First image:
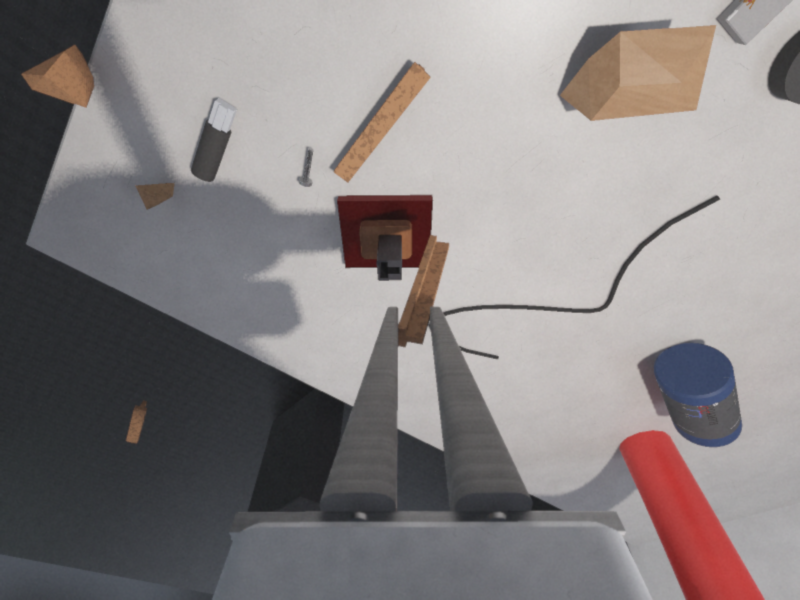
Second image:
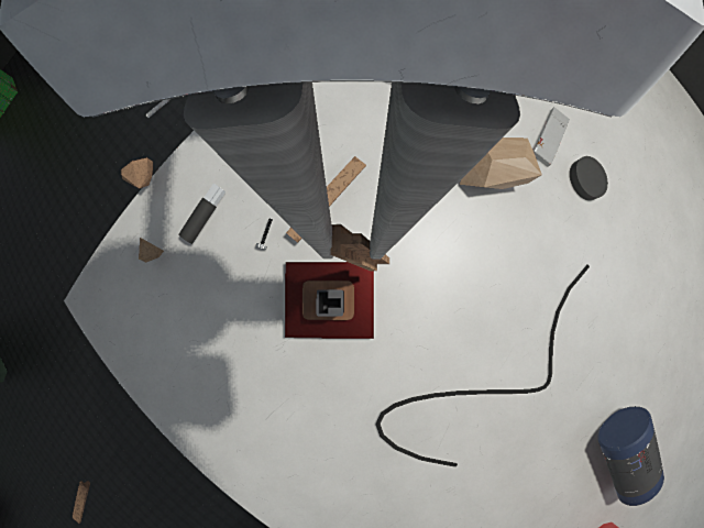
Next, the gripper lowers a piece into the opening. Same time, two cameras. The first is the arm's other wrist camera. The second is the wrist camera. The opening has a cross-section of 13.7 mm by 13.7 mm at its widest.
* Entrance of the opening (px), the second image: x=329, y=302
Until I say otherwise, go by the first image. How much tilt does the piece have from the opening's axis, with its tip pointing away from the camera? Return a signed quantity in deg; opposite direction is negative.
1.5
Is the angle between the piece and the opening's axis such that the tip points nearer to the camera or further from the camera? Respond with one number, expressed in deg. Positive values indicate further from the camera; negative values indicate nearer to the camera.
1.5
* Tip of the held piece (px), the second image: x=380, y=261
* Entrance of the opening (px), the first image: x=389, y=270
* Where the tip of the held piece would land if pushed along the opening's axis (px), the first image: x=438, y=237
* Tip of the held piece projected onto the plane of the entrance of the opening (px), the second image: x=379, y=262
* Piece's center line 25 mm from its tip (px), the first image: x=432, y=267
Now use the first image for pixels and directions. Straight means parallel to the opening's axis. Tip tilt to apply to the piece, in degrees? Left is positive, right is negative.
+13.9°
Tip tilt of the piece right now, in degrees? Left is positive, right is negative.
-13.9°
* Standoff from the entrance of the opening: 7.8 mm
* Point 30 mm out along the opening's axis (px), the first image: x=388, y=299
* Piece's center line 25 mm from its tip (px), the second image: x=373, y=256
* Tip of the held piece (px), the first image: x=439, y=244
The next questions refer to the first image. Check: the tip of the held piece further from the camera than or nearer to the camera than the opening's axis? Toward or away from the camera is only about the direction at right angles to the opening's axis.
Nearer
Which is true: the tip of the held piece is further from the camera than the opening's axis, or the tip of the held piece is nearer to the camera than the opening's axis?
Nearer
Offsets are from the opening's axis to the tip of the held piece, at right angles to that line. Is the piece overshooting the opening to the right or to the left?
right
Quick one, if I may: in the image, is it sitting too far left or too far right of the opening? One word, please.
right
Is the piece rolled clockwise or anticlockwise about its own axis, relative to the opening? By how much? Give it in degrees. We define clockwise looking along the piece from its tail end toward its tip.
0.0 deg
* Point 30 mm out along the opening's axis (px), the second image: x=326, y=304
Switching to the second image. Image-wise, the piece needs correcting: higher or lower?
Lower
